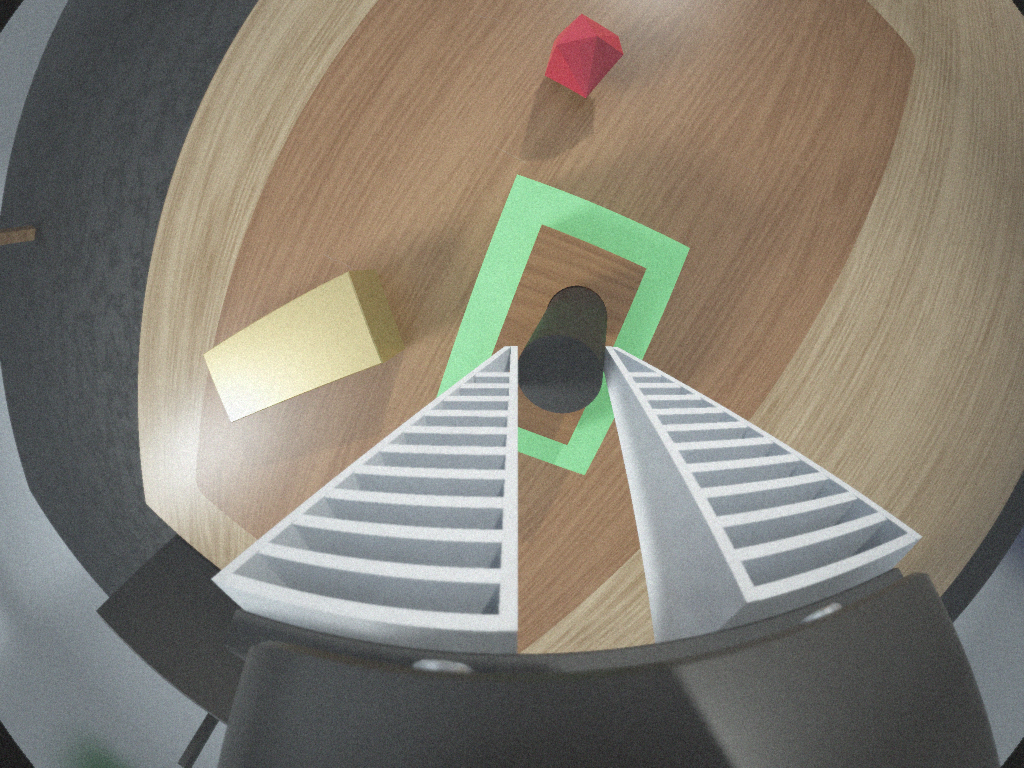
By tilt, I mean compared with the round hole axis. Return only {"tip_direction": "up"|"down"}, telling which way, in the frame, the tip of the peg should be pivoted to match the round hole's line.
{"tip_direction": "down"}

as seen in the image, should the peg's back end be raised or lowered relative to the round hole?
it should be raised.

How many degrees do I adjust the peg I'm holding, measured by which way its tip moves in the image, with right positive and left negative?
-10°

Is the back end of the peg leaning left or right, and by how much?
Left, 10°

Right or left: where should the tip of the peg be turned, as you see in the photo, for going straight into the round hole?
left
